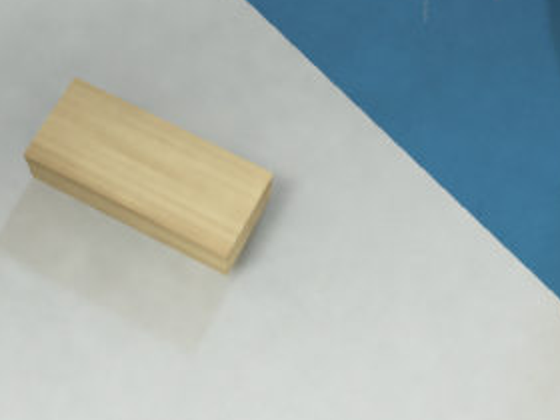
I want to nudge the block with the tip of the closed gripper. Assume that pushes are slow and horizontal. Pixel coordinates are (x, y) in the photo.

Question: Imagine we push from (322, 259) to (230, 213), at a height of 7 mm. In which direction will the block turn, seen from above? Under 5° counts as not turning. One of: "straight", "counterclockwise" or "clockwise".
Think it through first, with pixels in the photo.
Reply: In the photo, it goes mostly left.
The center of mass is at (149, 174).
The push's line passes through the center of mass.
Pushing left, through the center of mass, slides it with almost no turn.
Answer: straight
